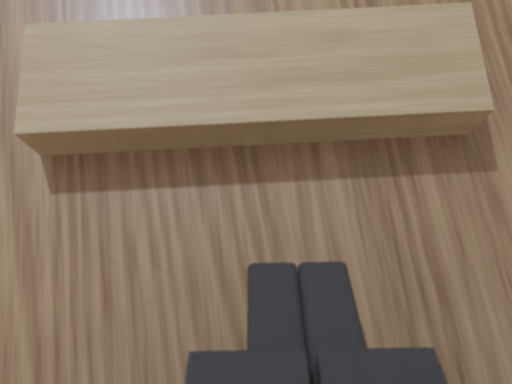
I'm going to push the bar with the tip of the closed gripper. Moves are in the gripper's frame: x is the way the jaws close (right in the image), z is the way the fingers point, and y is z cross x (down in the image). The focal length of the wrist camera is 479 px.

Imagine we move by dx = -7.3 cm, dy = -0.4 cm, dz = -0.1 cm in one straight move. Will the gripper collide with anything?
No

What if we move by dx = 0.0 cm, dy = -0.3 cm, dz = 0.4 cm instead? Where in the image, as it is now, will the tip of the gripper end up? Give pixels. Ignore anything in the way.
(295, 270)
